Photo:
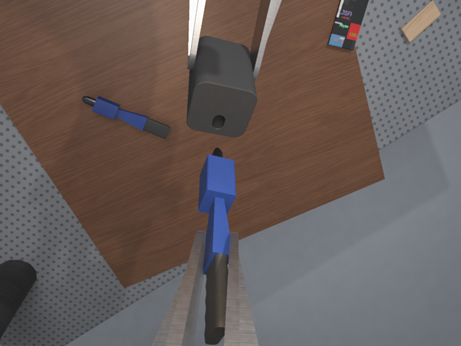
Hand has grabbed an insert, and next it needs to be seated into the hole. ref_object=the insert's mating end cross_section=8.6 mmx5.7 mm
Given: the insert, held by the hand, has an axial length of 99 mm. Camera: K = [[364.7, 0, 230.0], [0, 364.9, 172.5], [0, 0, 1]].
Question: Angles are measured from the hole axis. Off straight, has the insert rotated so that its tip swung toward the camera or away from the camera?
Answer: Away from the camera
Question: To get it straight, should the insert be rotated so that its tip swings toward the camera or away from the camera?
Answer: Toward the camera
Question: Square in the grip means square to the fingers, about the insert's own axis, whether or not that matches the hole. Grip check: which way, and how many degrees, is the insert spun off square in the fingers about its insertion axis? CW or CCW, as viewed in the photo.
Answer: CW 17°
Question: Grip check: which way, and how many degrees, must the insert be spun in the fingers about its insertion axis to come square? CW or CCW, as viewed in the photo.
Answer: CCW 17°
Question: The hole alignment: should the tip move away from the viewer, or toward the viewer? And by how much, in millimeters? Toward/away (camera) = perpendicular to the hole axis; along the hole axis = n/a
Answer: 2.2 mm toward
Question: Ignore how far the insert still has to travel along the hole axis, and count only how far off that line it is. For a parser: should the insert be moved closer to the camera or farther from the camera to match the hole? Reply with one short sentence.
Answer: It should be moved closer to the camera.
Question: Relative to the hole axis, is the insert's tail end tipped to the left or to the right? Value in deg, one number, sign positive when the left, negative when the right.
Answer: 1
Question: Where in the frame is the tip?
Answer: (216,150)
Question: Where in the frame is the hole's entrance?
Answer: (218,122)
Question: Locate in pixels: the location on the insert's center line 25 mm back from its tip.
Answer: (216,183)
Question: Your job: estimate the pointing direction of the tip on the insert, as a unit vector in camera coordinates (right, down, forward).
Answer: [-0.03, -0.69, 0.72]
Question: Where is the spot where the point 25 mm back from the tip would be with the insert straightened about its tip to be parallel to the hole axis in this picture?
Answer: (217,185)
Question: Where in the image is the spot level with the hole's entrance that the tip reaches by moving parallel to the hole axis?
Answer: (216,125)
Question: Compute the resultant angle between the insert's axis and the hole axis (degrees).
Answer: 3
